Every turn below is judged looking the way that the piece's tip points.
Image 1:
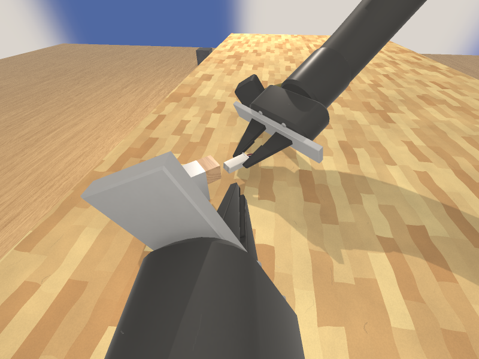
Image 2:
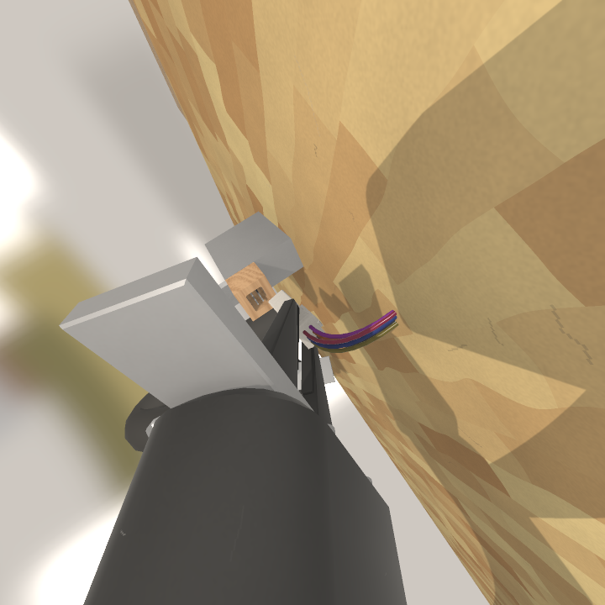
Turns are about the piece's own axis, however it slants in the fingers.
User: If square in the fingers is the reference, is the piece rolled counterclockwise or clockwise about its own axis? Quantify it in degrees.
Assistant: Counterclockwise, 7 degrees

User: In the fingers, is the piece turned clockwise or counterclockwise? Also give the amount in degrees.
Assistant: Counterclockwise, 7 degrees
